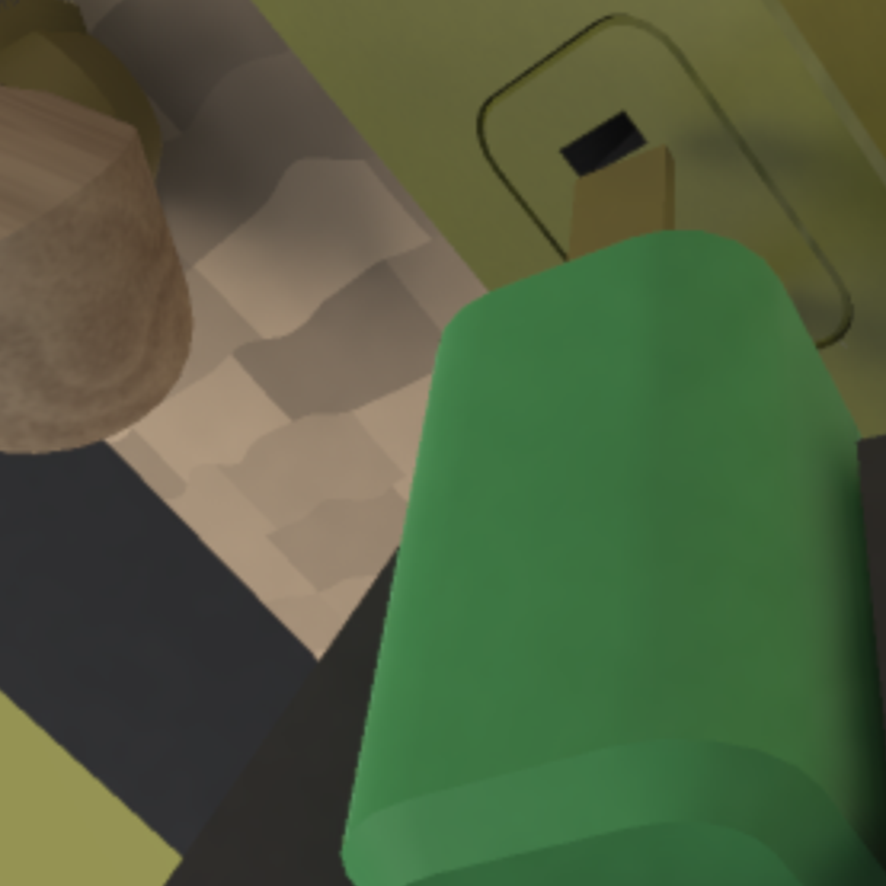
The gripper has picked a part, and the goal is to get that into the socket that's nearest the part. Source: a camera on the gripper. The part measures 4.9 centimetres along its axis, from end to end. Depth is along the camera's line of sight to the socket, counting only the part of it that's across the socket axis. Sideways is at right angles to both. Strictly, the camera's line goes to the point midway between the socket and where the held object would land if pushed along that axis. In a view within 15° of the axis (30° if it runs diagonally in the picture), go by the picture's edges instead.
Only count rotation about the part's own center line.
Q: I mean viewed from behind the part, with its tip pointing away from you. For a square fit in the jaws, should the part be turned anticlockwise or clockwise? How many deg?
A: 9° clockwise
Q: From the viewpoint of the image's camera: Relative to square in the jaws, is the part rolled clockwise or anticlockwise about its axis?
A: Anticlockwise
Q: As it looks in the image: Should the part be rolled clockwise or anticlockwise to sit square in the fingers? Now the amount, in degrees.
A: 9° clockwise
